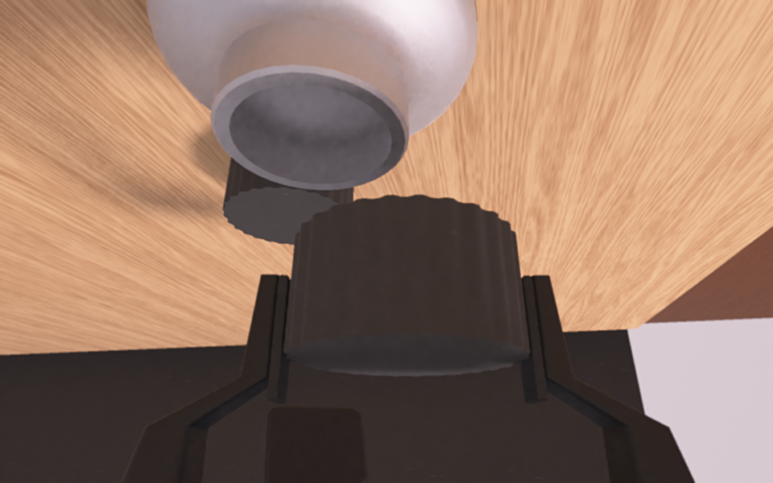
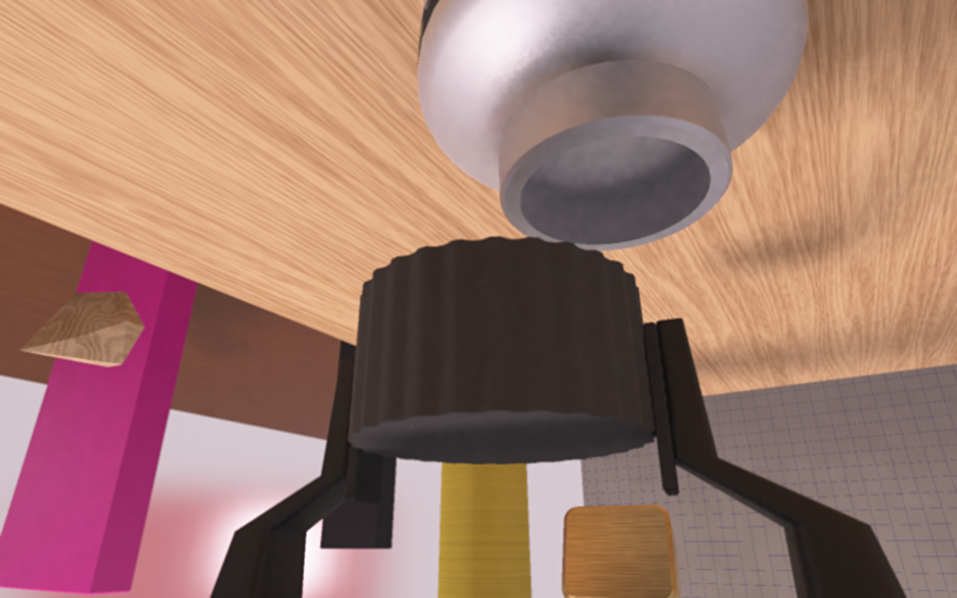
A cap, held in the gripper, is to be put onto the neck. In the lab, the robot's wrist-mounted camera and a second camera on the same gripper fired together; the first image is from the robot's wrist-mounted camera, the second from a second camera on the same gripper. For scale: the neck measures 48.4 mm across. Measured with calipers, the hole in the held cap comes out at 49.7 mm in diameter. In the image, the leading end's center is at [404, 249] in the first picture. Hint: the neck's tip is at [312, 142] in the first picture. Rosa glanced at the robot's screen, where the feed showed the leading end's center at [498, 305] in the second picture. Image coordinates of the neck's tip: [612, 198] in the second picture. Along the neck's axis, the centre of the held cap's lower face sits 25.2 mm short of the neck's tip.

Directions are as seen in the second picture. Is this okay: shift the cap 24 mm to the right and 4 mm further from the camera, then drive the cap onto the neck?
Yes. It's already straight, so go ahead.
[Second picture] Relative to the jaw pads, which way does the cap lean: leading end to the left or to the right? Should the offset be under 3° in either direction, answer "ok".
ok
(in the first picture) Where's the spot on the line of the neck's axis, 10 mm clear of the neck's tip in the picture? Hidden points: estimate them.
[309, 176]
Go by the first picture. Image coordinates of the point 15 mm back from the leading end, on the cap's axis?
[405, 308]
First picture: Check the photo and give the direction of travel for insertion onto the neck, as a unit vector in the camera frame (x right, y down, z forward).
[0.00, -0.92, 0.39]
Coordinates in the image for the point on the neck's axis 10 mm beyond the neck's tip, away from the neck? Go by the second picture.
[616, 239]
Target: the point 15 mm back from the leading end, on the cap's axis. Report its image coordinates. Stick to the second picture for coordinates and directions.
[500, 379]
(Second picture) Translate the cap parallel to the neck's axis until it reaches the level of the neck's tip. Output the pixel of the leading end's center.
[497, 197]
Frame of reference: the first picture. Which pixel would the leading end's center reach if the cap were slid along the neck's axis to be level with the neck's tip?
[403, 163]
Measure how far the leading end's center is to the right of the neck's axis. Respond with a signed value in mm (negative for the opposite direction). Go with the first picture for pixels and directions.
24
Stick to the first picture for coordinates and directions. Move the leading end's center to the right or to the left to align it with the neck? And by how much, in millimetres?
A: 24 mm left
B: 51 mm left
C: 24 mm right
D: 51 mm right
A
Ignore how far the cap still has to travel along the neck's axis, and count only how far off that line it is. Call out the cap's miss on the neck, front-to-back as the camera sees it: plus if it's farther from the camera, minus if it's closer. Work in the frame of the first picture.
+7 mm
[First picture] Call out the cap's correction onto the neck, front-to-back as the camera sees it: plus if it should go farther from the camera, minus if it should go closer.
-7 mm
